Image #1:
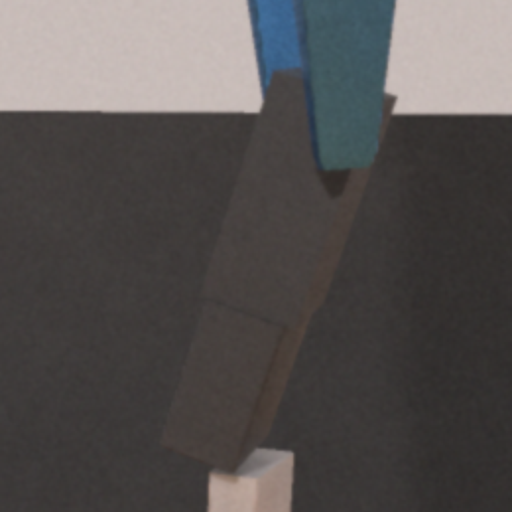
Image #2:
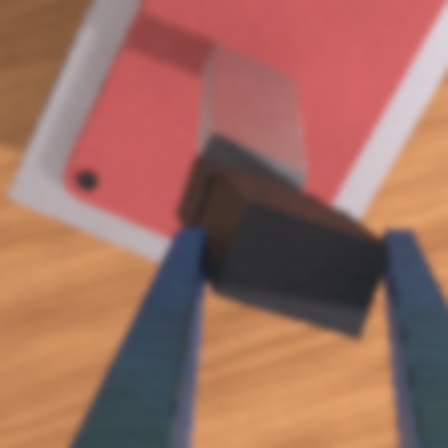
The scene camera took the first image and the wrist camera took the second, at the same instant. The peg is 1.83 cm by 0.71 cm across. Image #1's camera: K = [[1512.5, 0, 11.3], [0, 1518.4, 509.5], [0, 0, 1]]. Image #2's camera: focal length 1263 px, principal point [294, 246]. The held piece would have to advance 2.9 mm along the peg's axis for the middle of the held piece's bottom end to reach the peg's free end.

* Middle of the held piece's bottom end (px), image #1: [214, 440]
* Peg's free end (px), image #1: [252, 462]
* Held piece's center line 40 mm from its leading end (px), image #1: [309, 167]
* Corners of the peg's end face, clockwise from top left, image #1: [207, 472], [248, 447], [295, 452], [257, 478]
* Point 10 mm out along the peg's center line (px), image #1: [256, 393]
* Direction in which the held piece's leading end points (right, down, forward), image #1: [-0.26, 0.88, 0.39]
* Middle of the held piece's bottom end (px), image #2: [246, 206]
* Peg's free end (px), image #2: [252, 170]
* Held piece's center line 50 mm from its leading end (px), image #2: [303, 269]
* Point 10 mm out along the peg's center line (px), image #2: [252, 194]
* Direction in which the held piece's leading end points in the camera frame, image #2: [-0.19, -0.20, 0.96]
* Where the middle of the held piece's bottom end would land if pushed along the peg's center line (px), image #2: [246, 199]
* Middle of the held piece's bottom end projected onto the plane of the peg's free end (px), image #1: [214, 460]

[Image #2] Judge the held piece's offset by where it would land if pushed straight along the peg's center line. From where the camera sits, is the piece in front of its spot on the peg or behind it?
behind

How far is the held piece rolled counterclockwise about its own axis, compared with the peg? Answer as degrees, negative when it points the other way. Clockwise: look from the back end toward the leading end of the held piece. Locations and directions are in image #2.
5.4

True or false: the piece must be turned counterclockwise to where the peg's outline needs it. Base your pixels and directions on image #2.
False

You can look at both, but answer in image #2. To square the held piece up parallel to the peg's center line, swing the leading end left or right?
Right

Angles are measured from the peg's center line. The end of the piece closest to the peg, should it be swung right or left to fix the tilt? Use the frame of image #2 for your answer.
It should be swung right.

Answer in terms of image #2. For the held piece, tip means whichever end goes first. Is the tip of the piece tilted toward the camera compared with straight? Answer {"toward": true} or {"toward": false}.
{"toward": false}

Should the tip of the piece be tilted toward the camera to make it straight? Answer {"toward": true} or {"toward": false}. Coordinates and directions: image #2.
{"toward": true}

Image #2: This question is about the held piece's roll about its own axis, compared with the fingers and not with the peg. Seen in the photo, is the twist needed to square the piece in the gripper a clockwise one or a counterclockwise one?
It's a counterclockwise twist.

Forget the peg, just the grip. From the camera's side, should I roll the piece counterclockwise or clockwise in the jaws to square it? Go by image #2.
counterclockwise

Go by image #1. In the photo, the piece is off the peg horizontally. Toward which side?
The left side
